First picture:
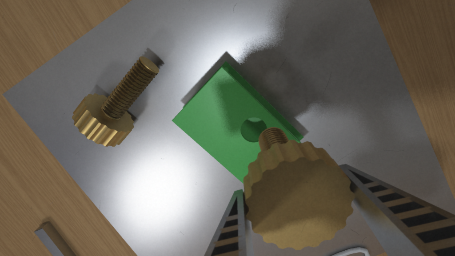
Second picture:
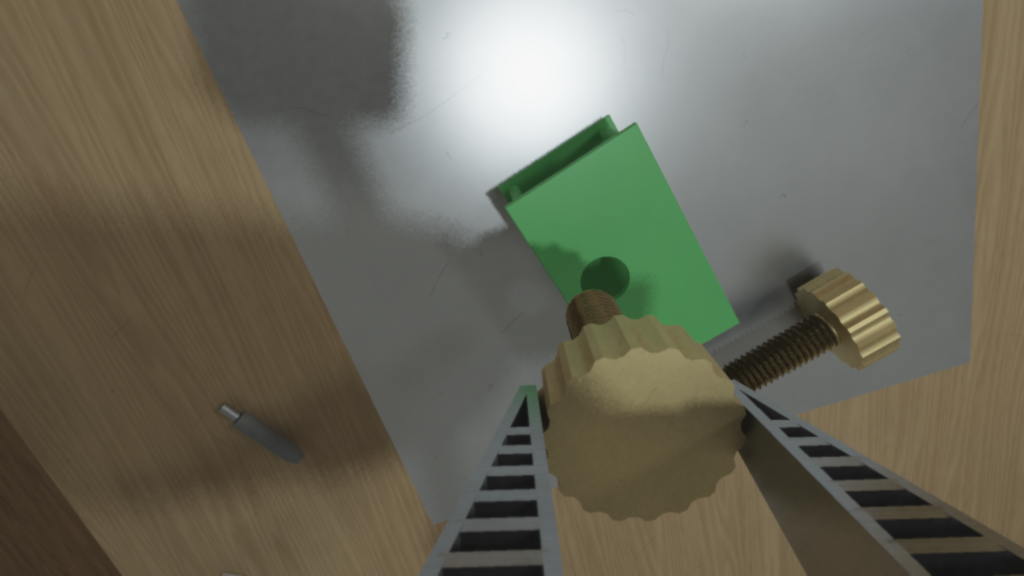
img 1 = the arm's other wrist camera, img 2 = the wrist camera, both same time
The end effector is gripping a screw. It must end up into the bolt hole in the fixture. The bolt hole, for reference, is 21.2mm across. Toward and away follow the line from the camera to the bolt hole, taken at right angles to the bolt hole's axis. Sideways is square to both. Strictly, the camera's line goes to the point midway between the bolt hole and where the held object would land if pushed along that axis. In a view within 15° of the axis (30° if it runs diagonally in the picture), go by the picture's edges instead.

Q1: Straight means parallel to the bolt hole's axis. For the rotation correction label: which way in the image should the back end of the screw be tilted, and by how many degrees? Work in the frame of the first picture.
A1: Left, 4.0°
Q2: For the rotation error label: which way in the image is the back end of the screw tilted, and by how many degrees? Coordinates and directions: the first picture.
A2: Right, 4.0°
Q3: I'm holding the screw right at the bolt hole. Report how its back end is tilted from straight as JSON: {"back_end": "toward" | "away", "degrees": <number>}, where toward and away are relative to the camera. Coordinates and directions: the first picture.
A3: {"back_end": "away", "degrees": 1.9}
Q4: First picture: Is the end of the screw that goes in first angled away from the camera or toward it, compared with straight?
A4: toward
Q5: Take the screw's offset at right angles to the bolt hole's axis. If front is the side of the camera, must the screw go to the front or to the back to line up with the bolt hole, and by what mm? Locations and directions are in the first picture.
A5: To the back, 1.8 mm.
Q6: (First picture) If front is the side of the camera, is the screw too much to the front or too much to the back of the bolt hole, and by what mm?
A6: Too much to the front, 1.8 mm.
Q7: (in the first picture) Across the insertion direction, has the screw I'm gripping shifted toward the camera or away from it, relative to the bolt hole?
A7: It has shifted toward the camera.
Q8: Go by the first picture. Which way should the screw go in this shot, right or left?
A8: It should go left.
